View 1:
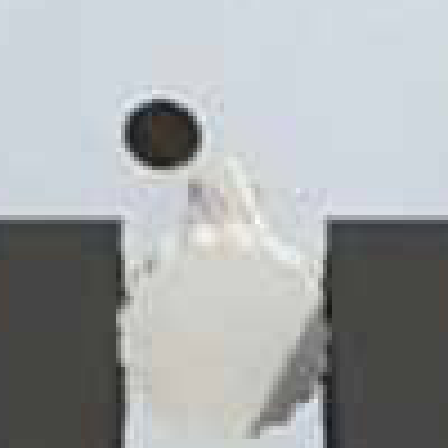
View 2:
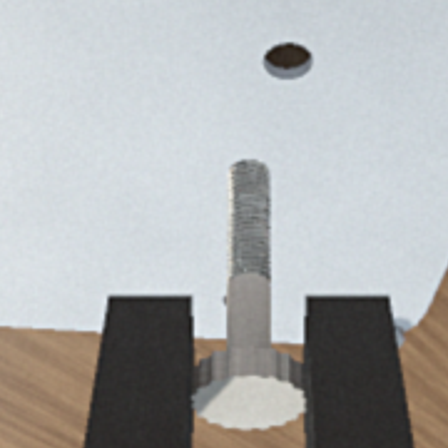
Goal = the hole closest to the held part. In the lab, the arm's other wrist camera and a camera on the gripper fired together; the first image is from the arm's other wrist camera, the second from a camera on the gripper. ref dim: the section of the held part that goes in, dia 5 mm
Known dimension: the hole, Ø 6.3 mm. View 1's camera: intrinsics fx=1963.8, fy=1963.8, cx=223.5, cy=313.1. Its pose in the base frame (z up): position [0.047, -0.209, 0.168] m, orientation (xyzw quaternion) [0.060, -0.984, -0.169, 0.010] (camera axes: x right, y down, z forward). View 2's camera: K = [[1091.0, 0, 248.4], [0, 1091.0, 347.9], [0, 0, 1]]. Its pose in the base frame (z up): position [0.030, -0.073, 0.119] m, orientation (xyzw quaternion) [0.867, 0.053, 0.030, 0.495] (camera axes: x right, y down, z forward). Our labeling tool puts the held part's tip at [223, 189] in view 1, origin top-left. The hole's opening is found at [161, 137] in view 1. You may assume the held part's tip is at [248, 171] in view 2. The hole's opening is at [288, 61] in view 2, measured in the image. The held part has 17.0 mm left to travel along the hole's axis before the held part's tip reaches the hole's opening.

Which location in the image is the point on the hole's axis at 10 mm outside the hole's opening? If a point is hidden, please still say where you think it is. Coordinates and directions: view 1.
[157, 171]
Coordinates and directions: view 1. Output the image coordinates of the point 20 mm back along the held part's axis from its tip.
[223, 281]
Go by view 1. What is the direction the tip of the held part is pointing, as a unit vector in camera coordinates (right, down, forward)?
[0.00, -0.33, 0.94]
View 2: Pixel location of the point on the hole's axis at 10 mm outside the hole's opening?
[289, 122]
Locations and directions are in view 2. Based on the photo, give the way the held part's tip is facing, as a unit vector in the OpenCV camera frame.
[0.00, -0.86, 0.51]
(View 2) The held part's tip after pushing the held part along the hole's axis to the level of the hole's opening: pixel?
[248, 65]
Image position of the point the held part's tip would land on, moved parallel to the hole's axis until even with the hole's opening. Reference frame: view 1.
[223, 129]
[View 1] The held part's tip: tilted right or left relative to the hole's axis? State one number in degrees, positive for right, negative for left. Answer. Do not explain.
0
